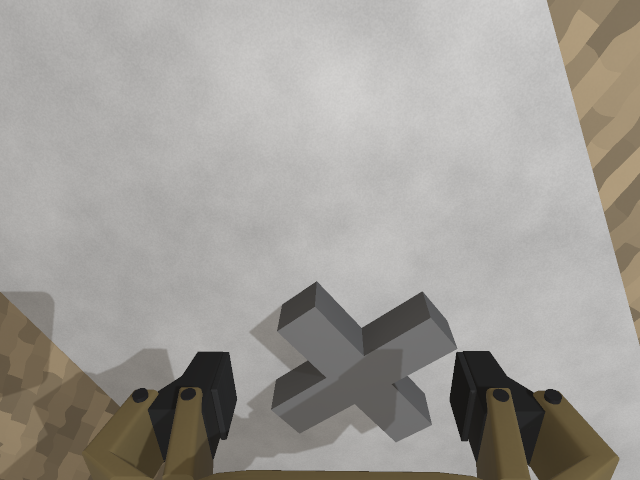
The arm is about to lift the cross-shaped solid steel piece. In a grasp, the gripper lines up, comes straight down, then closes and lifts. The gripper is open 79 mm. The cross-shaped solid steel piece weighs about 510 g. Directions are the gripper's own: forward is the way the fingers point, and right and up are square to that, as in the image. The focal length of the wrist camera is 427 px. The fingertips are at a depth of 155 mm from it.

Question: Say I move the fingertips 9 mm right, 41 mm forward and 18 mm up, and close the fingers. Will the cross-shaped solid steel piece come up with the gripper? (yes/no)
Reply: no
